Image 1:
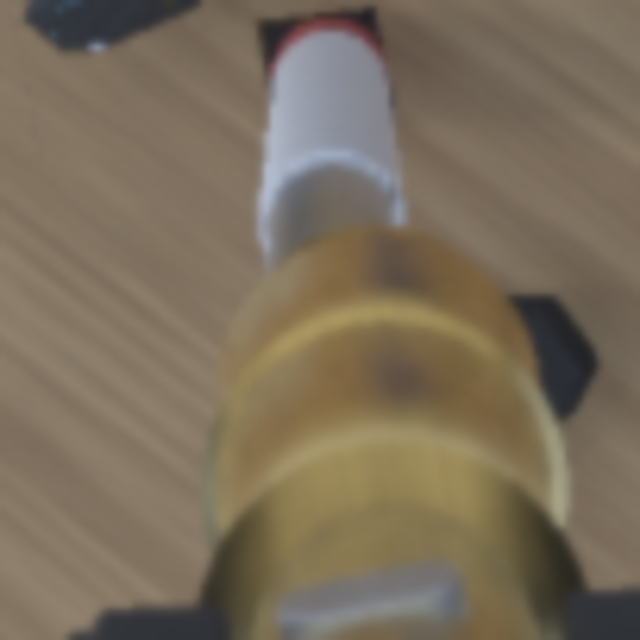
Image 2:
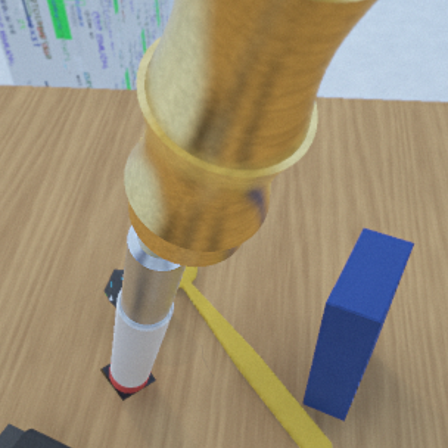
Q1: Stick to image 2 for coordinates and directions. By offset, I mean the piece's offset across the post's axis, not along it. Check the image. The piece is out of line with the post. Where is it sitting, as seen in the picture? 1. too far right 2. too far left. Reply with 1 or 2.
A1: 1
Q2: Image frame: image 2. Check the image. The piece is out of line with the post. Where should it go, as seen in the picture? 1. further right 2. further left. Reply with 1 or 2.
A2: 2
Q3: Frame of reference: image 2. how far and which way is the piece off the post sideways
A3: 4.4 mm right
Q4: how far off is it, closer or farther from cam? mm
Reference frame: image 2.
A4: closer, 1.1 mm
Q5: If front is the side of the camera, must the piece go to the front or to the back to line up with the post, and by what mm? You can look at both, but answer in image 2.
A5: To the back, 1.1 mm.
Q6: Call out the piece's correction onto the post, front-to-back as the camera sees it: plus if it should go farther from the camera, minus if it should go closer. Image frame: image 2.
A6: +1.1 mm
